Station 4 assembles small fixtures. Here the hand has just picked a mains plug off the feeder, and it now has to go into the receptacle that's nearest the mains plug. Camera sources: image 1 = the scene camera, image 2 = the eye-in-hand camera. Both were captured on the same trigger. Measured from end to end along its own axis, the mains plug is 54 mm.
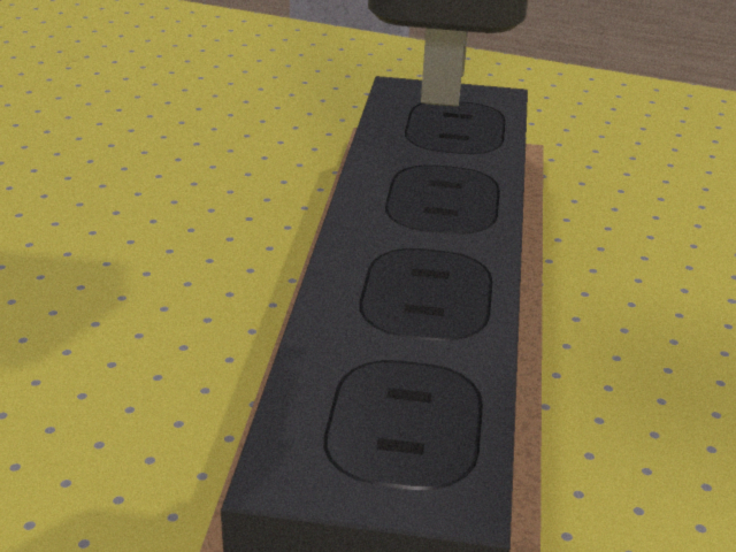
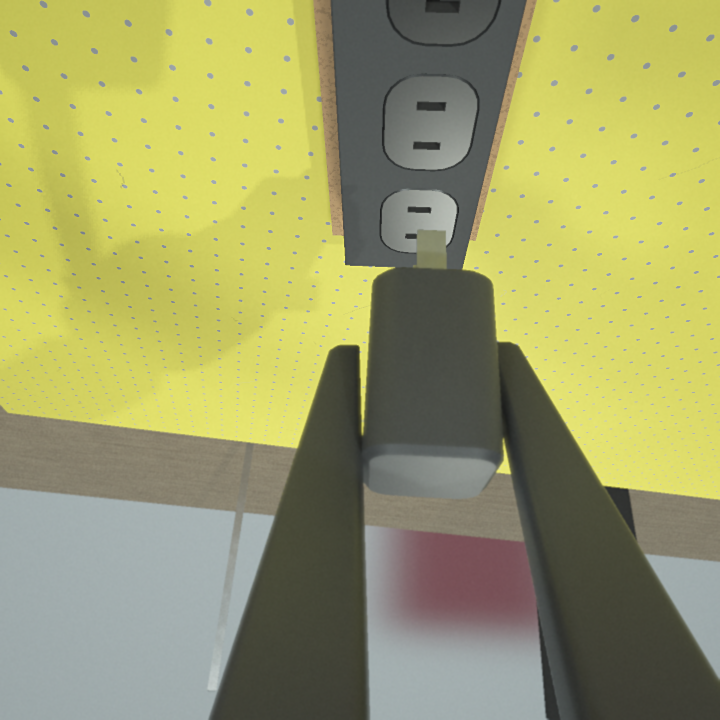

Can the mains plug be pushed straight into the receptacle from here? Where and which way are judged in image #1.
Not yet. Move the mains plug 1 mm towards the camera. Then slide it straight in.
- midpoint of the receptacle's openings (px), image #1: [427, 291]
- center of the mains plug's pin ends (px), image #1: [443, 89]
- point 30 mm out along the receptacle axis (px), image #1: [438, 152]
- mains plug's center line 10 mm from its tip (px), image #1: [447, 33]
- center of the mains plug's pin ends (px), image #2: [428, 249]
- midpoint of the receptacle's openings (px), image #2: [428, 126]
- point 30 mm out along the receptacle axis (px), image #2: [428, 212]
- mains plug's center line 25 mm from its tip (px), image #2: [428, 342]
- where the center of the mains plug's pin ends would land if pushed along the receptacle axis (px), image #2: [428, 125]
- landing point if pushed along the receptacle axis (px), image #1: [427, 289]
